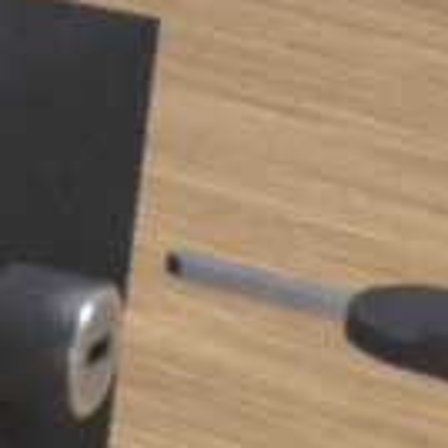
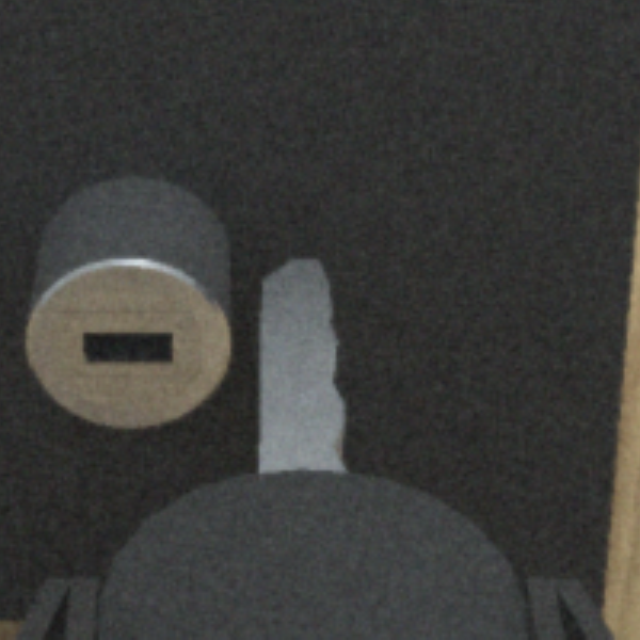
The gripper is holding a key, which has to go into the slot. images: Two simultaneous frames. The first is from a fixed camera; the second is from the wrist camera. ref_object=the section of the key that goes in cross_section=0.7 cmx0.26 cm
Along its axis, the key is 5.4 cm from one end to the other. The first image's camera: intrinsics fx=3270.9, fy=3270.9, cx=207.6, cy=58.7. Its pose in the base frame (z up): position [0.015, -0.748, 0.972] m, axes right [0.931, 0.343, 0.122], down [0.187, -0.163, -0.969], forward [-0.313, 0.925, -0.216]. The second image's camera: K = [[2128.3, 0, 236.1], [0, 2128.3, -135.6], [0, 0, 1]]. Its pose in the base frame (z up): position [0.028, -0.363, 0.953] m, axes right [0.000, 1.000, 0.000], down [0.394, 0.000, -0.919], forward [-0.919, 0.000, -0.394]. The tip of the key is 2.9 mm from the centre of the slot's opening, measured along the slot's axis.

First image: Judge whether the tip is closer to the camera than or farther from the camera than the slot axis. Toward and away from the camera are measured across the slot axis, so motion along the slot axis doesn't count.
Farther

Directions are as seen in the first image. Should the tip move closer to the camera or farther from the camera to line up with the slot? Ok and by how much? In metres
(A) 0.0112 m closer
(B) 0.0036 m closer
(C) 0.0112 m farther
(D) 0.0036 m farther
A

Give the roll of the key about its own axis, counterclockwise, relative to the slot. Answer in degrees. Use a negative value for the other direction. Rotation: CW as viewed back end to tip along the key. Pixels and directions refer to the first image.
0

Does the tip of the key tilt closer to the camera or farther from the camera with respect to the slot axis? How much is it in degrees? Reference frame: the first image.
0°

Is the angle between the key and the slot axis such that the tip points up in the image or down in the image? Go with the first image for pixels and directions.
Up
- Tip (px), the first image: [169, 259]
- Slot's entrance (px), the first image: [98, 351]
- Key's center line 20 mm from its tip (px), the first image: [310, 296]
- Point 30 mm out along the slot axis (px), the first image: [318, 402]
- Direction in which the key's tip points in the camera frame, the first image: [-0.92, -0.22, 0.32]
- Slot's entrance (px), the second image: [128, 348]
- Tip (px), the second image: [305, 272]
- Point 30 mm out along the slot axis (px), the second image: [108, 597]
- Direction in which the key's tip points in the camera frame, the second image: [0.02, -0.42, 0.91]
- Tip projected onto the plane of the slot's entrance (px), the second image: [303, 253]
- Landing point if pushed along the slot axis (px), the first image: [148, 254]

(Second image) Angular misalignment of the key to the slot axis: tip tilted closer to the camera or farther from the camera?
Closer

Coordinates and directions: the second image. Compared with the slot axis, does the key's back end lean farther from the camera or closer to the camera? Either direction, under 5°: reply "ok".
ok
